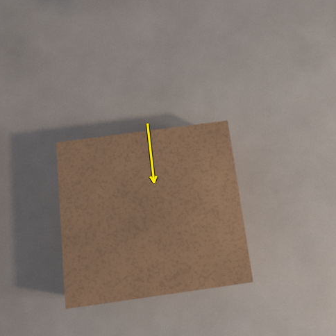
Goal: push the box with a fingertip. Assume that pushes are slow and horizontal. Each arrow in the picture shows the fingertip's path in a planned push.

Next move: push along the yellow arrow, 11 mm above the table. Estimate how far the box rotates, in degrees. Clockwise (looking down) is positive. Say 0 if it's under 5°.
0
